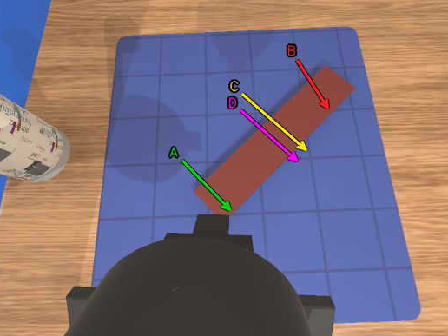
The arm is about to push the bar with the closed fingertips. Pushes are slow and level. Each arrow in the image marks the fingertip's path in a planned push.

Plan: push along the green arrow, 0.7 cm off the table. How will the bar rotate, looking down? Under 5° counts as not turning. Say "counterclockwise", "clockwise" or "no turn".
counterclockwise
